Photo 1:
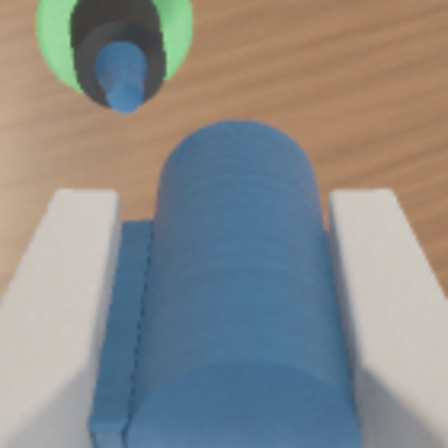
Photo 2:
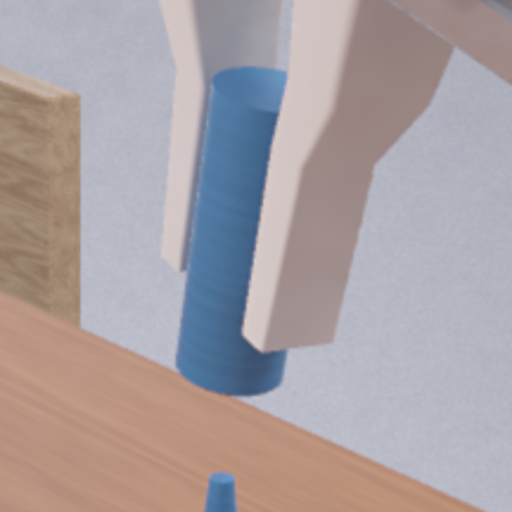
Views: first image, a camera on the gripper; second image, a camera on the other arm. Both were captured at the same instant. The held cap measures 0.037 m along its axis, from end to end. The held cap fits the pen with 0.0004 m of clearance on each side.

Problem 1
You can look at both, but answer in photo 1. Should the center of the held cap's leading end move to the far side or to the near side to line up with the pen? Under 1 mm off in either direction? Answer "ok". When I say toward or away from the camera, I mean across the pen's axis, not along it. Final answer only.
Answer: Near side
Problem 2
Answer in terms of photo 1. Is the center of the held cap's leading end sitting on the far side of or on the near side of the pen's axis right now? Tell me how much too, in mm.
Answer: 8 mm to the far side
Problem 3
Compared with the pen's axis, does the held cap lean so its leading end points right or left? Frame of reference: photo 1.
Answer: Right
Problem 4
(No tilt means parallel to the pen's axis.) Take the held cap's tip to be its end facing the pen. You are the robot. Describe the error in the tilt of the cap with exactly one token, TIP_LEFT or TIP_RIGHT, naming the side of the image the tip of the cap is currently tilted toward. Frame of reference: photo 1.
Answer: TIP_RIGHT
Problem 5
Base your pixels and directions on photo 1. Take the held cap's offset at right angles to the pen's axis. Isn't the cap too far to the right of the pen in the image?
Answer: Yes
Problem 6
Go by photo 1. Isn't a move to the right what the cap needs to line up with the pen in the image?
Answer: No
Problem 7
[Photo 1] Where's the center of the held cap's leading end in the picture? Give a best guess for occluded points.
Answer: (237, 191)
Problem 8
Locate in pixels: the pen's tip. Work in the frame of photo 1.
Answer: (125, 97)
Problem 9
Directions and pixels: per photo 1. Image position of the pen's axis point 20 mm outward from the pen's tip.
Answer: (138, 181)
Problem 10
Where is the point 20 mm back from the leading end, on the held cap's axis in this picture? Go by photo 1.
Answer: (240, 310)
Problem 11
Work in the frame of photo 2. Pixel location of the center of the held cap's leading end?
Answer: (229, 370)
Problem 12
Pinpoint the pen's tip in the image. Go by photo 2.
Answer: (222, 477)
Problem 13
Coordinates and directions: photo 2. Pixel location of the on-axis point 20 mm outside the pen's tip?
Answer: (228, 325)
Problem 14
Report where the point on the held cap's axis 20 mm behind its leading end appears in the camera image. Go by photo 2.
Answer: (251, 224)
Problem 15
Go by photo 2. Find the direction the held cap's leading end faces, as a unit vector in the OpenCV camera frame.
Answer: [-0.16, 0.78, 0.61]
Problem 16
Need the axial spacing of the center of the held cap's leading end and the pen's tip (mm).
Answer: 10
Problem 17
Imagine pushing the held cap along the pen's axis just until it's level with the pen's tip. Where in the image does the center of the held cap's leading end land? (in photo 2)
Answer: (226, 442)
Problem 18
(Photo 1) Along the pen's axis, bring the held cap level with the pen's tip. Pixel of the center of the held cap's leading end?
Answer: (223, 150)
